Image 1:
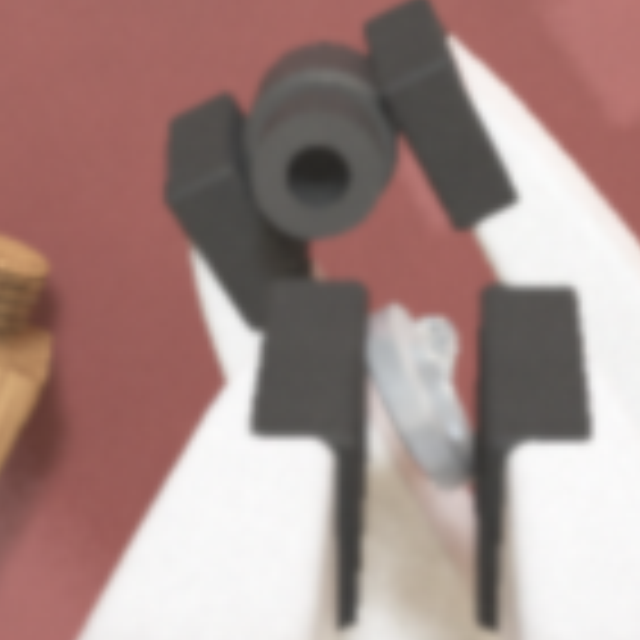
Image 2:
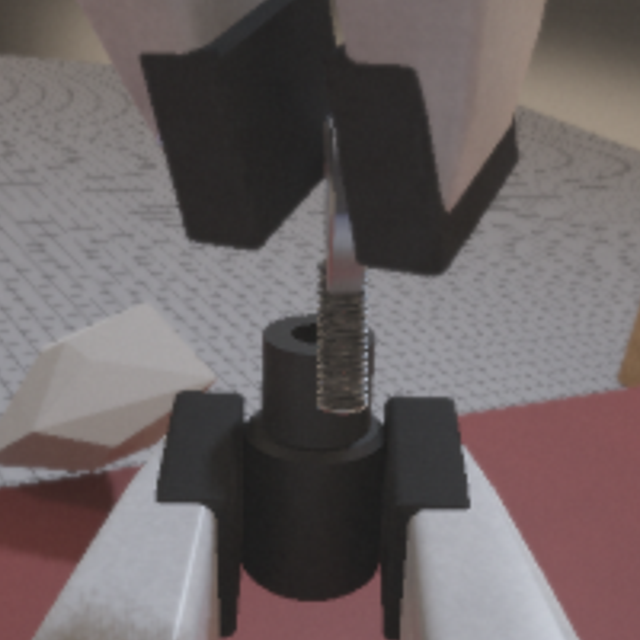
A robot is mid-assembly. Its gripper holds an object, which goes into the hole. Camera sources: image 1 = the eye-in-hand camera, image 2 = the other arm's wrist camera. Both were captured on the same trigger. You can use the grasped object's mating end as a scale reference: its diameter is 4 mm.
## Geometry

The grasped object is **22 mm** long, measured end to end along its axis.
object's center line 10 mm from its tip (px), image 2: (342,277)

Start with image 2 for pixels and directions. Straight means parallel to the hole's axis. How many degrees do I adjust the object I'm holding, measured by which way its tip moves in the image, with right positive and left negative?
-2.5°

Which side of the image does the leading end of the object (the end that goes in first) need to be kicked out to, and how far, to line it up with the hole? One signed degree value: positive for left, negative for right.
2.5°
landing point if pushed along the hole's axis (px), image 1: (431,338)
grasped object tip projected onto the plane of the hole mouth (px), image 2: (342,410)
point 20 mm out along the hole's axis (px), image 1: (309,255)
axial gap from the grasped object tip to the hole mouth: 0 mm
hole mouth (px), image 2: (319,333)

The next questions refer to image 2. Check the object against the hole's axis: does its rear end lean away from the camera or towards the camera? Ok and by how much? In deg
7.8° away

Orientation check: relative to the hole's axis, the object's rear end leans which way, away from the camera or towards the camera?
away

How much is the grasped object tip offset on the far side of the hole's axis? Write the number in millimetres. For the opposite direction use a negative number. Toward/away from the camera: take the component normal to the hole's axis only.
-16
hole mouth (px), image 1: (318,176)
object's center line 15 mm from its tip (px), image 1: (420,396)
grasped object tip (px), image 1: (431,340)
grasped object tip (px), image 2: (342,406)

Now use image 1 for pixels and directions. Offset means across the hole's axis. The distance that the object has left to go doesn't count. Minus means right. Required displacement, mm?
8 mm

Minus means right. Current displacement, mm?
-8 mm
